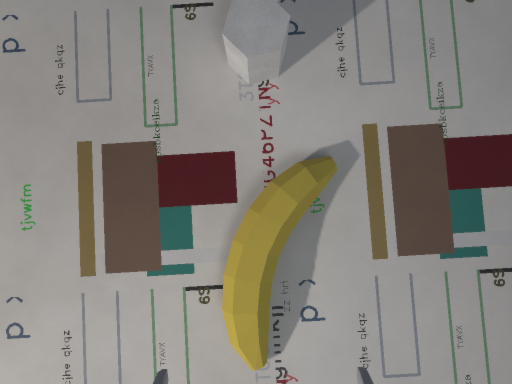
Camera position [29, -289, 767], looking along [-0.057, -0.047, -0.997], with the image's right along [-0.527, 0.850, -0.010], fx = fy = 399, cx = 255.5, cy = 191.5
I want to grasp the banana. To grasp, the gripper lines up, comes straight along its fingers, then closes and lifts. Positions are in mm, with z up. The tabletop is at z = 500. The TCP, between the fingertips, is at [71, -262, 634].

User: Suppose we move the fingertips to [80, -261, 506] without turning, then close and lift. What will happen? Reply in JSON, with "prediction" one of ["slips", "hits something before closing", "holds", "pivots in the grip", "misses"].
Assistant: {"prediction": "holds"}

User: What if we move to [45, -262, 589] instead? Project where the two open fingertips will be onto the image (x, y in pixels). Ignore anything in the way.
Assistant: [223, 284] and [362, 282]

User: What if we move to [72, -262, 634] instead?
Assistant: [166, 377] and [355, 375]

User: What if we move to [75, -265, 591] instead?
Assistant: [179, 340] and [321, 339]
